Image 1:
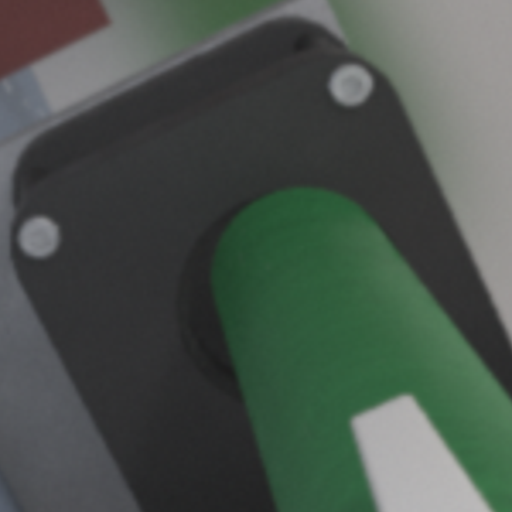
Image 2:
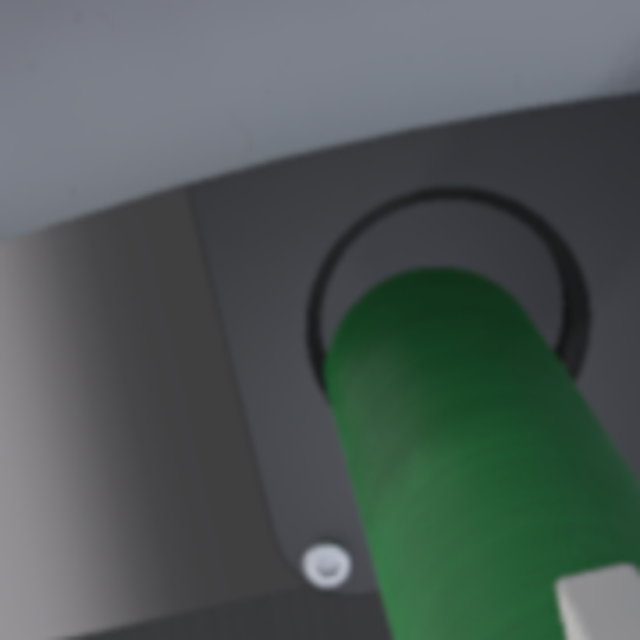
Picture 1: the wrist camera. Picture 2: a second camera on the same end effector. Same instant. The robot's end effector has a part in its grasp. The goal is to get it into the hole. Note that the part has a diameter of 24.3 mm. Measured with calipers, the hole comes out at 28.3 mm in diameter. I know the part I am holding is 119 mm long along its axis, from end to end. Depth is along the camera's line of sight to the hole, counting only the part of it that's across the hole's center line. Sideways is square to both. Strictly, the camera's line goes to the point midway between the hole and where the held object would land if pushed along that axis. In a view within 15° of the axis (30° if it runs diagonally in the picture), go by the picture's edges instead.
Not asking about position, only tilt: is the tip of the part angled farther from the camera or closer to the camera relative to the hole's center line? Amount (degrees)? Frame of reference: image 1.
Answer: Farther, 2°
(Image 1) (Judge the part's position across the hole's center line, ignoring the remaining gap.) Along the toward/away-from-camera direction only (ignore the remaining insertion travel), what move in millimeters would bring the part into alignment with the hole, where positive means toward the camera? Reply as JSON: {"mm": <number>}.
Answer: {"mm": -3.8}
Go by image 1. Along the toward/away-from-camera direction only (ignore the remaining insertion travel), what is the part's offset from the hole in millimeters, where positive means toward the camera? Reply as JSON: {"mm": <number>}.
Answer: {"mm": 3.8}
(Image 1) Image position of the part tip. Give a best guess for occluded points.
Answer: x=299, y=271
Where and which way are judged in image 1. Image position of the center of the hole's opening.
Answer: x=292, y=303
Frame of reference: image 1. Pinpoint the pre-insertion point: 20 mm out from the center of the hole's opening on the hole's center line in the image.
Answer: x=316, y=350
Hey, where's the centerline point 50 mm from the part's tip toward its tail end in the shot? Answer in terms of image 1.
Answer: x=360, y=391
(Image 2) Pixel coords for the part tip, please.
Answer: x=431, y=365
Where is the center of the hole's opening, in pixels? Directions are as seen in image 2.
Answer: x=447, y=326
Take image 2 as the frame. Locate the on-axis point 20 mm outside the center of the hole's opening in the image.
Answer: x=470, y=374
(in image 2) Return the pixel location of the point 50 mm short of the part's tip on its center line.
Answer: x=505, y=529
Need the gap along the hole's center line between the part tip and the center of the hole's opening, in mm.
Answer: 0.5 mm
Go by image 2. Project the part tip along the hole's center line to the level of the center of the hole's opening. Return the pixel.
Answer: x=430, y=363
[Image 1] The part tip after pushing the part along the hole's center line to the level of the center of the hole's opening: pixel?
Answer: x=298, y=270
